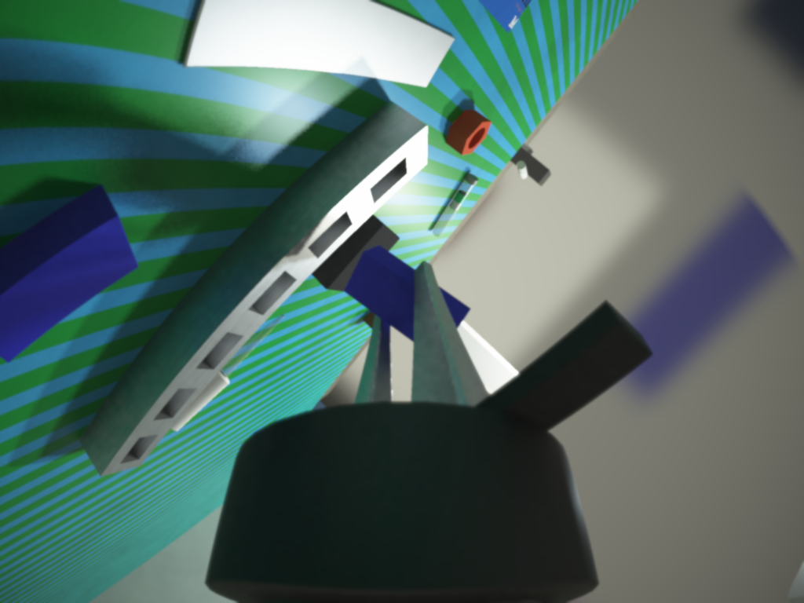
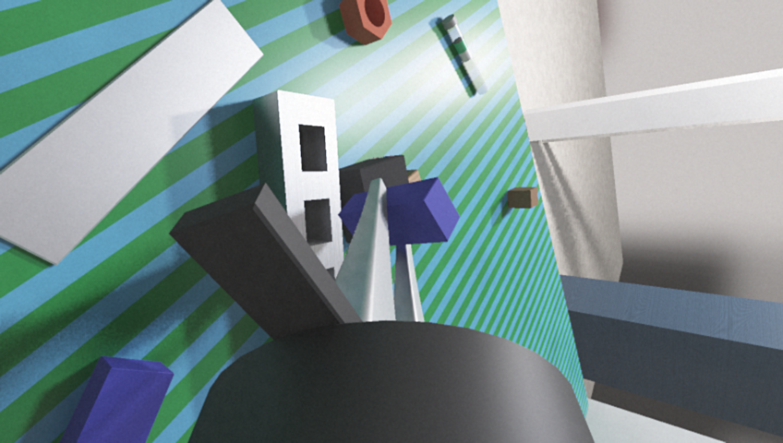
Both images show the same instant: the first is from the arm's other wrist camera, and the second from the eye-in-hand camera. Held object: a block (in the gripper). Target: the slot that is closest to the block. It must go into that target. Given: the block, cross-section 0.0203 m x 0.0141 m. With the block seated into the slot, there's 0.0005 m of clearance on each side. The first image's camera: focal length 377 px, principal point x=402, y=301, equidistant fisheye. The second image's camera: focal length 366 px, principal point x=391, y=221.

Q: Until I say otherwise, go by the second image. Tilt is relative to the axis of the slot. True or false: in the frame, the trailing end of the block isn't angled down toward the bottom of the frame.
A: True
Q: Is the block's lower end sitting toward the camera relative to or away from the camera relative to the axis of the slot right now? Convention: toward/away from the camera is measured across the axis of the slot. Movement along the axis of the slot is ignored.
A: Away
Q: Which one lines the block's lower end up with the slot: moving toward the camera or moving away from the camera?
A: Toward
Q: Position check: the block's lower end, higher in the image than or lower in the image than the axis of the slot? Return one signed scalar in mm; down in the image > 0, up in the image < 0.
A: -1.4
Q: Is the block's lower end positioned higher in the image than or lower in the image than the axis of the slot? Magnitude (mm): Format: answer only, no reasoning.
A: Higher, 1.4 mm
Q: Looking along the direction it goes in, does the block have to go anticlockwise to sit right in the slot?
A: No
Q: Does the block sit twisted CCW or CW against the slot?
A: It sits twisted 35° CCW.
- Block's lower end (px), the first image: x=361, y=267
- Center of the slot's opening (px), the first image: x=331, y=235
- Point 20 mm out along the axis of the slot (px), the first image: x=365, y=267
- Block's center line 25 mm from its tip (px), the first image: x=409, y=301
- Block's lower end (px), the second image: x=357, y=221
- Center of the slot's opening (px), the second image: x=318, y=221
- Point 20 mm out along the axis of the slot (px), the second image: x=347, y=223
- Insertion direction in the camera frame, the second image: [-0.76, -0.04, 0.65]
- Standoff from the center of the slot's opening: 15.7 mm
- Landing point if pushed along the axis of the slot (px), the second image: x=335, y=219
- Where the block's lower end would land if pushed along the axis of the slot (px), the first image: x=336, y=243
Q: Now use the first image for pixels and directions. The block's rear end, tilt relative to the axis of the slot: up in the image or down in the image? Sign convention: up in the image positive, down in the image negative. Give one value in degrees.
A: +8
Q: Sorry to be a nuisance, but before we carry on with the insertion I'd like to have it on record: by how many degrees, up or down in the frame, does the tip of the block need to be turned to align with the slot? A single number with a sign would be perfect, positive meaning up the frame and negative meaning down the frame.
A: +8°
